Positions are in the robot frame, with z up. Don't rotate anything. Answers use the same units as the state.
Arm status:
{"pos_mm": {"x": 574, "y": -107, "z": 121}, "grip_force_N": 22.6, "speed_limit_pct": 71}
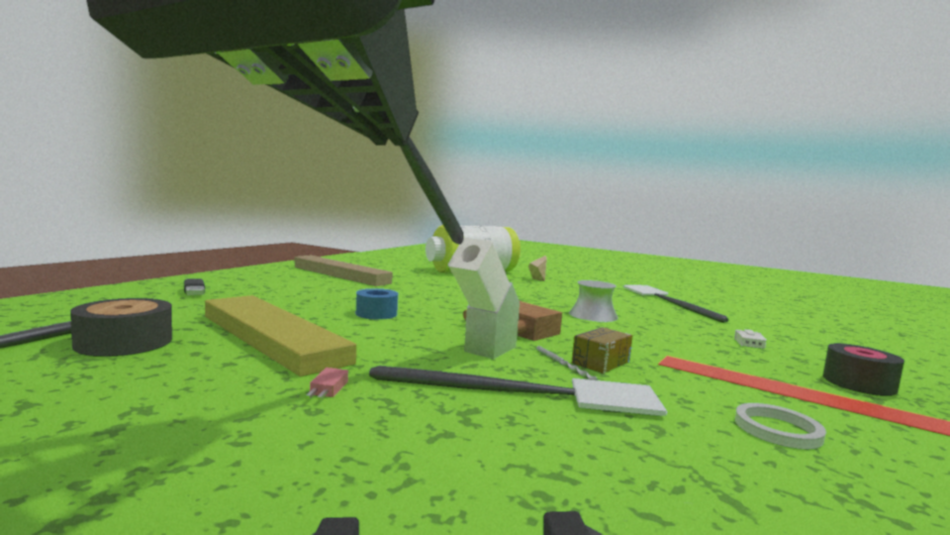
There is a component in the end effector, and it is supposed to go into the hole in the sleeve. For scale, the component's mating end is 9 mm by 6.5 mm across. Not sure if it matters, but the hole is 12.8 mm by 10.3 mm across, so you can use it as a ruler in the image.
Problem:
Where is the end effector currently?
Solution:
{"x": 574, "y": -107, "z": 121}
